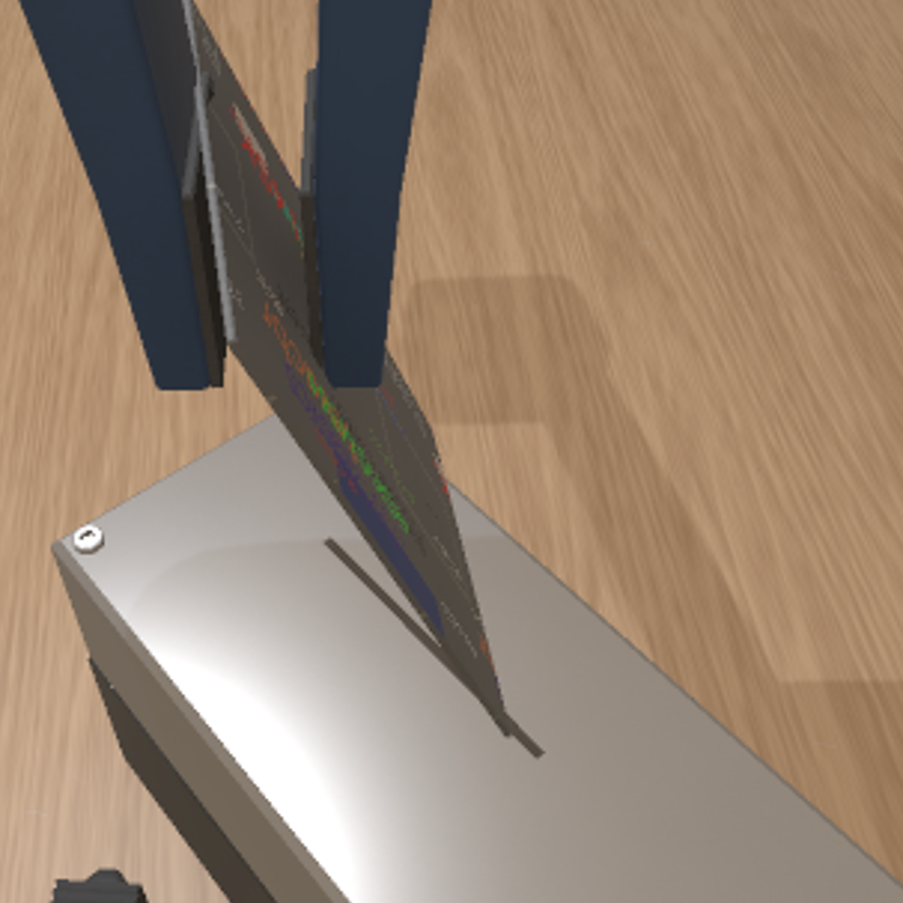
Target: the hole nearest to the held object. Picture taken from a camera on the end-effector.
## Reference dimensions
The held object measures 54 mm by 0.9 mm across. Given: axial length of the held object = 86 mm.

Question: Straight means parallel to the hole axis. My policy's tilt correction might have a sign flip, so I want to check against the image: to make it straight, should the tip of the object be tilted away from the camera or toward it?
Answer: The tip should be tilted toward the camera.
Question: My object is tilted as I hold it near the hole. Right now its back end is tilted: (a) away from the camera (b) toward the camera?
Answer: b
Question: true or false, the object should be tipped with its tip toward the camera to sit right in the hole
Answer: true
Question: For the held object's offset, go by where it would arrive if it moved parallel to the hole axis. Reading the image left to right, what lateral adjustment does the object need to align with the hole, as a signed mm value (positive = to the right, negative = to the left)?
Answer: -6.0 mm
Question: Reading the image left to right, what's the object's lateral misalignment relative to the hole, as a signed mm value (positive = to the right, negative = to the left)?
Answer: +6.0 mm
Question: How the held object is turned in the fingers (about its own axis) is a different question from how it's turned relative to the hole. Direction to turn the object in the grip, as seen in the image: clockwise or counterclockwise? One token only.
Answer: clockwise
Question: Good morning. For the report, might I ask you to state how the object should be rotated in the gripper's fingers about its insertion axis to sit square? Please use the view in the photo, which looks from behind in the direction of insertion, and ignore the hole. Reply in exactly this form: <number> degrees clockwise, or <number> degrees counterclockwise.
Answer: 9.9 degrees clockwise
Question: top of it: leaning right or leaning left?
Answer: left
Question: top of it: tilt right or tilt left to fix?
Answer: right
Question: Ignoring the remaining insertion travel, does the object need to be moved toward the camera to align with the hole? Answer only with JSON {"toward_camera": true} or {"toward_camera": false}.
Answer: {"toward_camera": false}
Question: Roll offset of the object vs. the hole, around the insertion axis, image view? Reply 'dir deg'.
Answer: cw 29.8
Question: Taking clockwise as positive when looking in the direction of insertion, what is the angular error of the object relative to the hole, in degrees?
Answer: 29.8°
